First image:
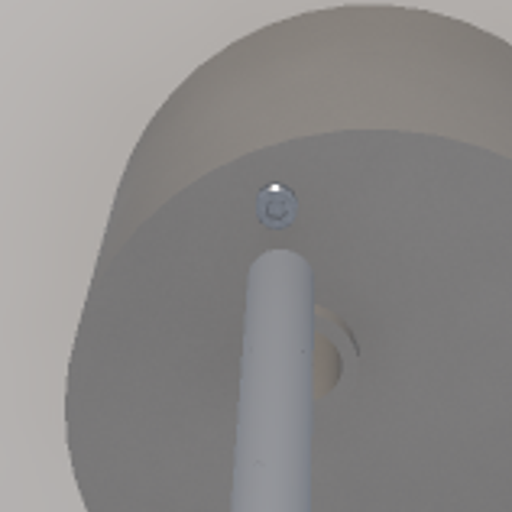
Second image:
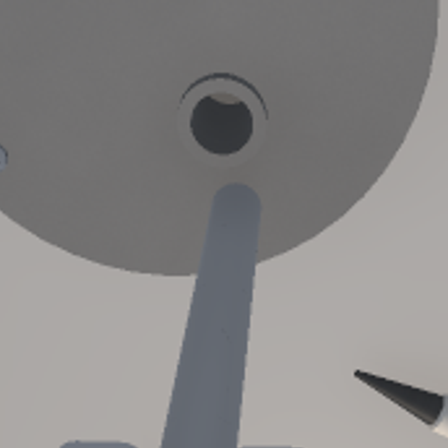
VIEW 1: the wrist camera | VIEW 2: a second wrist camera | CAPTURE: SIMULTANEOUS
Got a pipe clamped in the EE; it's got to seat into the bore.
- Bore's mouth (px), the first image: (303, 365)
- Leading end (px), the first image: (281, 281)
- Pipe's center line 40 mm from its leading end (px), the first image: (273, 454)
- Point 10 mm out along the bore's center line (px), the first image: (301, 399)
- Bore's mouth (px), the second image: (221, 124)
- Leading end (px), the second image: (236, 207)
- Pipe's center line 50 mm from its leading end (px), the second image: (219, 314)
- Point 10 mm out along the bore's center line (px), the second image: (218, 144)
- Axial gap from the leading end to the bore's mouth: 3.6 mm
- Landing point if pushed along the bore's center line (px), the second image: (237, 199)
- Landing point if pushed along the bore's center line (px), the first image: (282, 269)
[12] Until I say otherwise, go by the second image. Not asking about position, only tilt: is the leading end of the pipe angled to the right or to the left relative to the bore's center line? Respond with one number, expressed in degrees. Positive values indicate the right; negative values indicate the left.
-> 1
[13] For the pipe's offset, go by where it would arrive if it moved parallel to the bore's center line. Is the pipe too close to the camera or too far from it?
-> Too far
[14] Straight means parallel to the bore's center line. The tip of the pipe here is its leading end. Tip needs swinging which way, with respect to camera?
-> Toward the camera.
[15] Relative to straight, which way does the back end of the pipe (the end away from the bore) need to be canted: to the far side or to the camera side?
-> Far side
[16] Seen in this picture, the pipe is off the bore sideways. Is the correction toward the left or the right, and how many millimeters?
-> Toward the left, 4.7 mm
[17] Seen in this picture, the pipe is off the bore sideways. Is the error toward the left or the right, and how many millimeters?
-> Toward the right, 4.7 mm
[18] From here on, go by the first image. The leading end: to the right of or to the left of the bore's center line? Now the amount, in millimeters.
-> Left, 4.1 mm
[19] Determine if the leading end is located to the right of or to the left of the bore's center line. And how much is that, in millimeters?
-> Left, 4.1 mm
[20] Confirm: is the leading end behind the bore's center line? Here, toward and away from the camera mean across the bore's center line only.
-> No
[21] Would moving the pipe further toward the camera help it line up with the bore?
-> No
